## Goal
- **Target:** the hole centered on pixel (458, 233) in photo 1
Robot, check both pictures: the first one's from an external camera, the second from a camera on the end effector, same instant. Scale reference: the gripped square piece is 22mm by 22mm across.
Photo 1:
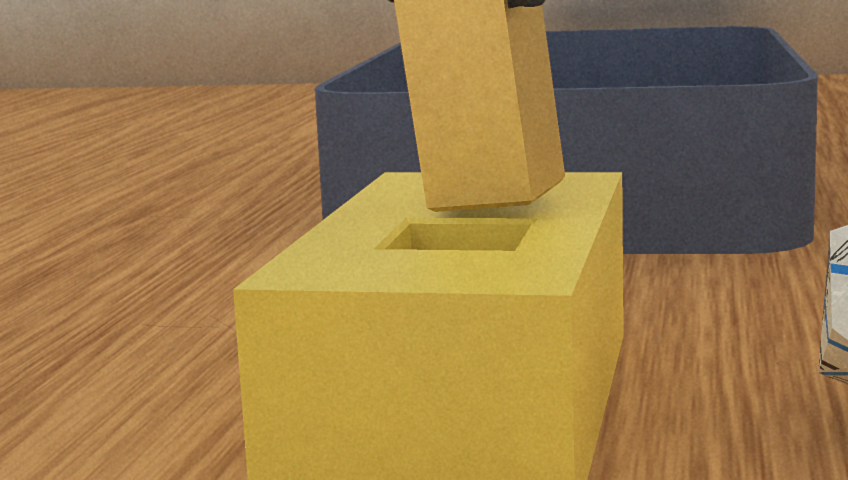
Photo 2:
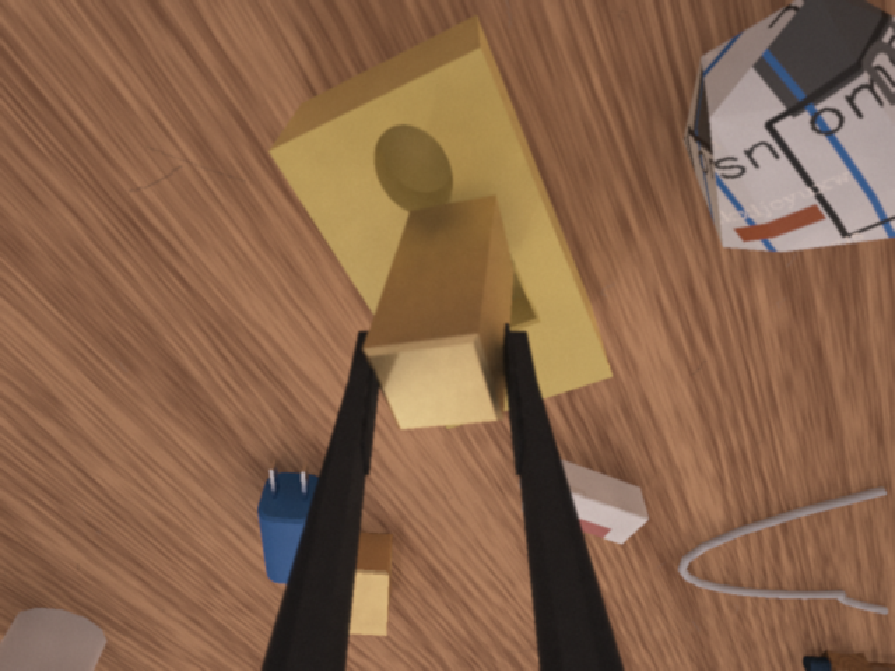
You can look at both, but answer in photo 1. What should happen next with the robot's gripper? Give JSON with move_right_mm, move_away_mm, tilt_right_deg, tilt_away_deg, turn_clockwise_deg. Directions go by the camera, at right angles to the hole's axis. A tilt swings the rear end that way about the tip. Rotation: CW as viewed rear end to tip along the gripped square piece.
{"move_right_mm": -8.0, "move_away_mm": -20.3, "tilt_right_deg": 6, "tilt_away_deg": -1, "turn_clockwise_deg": -10}
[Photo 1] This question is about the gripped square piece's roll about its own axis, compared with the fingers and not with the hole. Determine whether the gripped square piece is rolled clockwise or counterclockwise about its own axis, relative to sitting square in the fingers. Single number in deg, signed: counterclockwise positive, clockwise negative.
15
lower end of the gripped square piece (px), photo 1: (498, 197)
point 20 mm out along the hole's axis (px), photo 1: (454, 127)
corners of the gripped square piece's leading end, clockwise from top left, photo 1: (434, 211), (469, 190), (559, 183), (529, 205)
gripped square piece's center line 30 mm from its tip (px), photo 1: (476, 49)
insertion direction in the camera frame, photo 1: [0.04, 0.97, 0.23]
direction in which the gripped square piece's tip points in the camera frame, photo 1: [0.15, 0.97, 0.21]
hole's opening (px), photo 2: (481, 302)
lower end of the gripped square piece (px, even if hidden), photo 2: (463, 238)
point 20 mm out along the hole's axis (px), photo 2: (483, 345)
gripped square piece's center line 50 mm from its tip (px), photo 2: (438, 369)
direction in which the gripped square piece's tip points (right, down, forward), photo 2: [0.12, -0.63, 0.77]
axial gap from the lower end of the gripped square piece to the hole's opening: 2 mm
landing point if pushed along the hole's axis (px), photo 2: (463, 234)
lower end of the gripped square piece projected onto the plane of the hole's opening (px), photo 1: (498, 209)
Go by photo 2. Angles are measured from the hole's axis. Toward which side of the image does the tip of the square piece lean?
Right
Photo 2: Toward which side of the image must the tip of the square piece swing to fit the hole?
Left
